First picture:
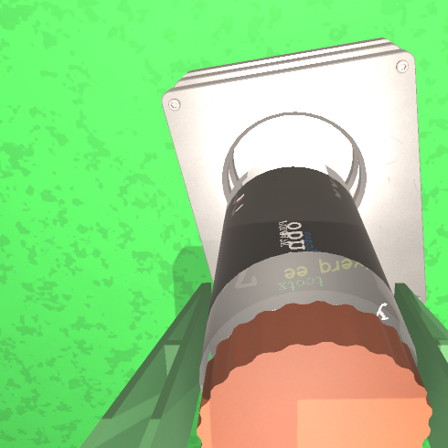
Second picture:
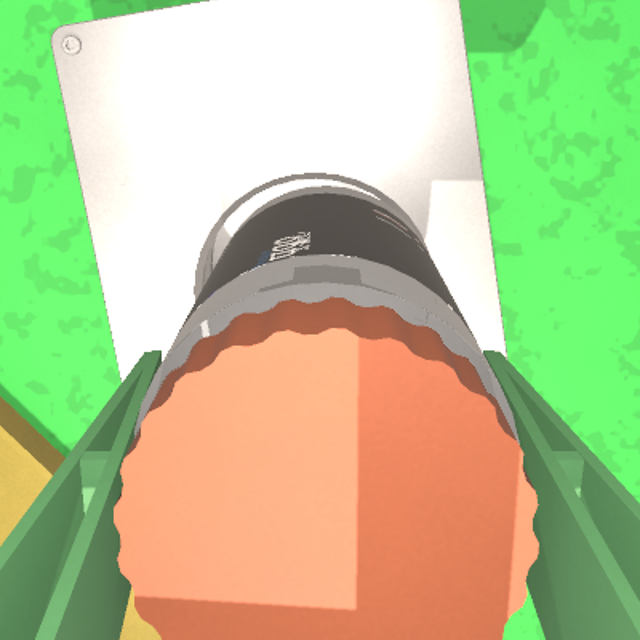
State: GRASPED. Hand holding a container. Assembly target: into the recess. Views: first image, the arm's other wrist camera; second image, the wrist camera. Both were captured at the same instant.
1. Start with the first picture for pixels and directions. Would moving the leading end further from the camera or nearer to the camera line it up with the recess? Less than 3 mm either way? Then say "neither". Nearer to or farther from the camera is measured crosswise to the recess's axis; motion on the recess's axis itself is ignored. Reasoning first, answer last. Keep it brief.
The first picture: leading end at (290, 213), recess at (294, 182)
The second picture: leading end at (325, 291), recess at (314, 292)
Let g be the gap along the axis, d the offset away from the first picture's camera, and s the offset to the right in the first picture
s ≈ -2.2 mm
In the first picture it looks 13.0 mm out along the axis: 0.41 g + 0.91 d + 0.01 s = 13.0
In the second picture it looks 0.2 mm out along the axis: 0.28 g - 0.96 d - 0.07 s = 0.2
Solving: g = 19.3 mm, d = 5.6 mm
Answer: Nearer
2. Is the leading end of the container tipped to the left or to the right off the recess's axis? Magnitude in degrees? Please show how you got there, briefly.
Leading end at (290, 213)
50 mm back along its center line: (298, 288)
If it were straight, that would be at (291, 289)
The difference has a component of 7.2 px to the right
At about 3.2 px/mm, that's 7.2 / 3.2 = 2.2 mm
Its rear end leans asin(2.2 / 50) = 3° that way, so its leading end points to the left
Answer: 3 degrees left
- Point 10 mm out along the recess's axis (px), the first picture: (294, 191)
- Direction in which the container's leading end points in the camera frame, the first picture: [-0.04, -0.41, 0.91]
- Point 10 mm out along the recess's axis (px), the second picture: (315, 303)
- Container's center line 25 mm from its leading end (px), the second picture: (325, 325)
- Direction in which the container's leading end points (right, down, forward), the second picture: [0.04, -0.14, 0.99]
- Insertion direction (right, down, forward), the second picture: [0.00, -0.14, 0.99]
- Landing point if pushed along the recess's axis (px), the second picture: (322, 271)
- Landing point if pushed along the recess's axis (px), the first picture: (289, 193)
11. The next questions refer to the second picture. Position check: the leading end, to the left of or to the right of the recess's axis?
Right
